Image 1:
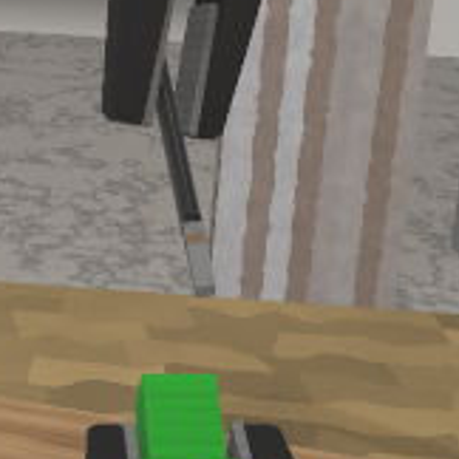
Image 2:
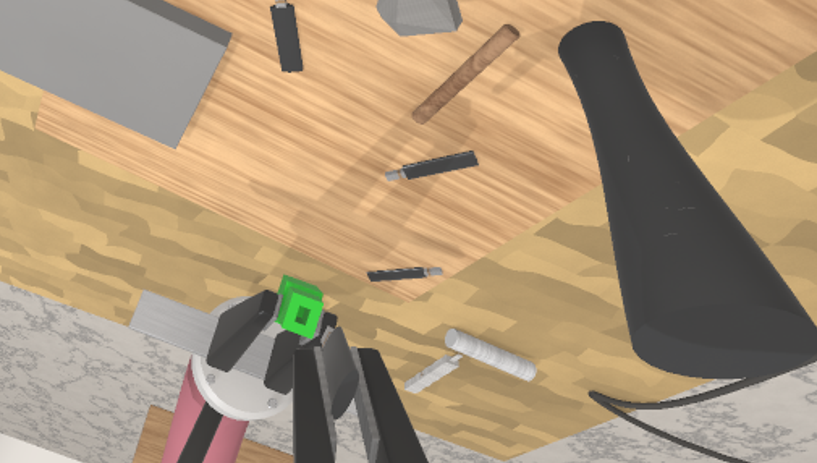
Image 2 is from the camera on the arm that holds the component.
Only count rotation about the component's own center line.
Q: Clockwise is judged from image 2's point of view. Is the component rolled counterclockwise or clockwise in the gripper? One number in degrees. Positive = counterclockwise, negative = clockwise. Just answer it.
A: -28
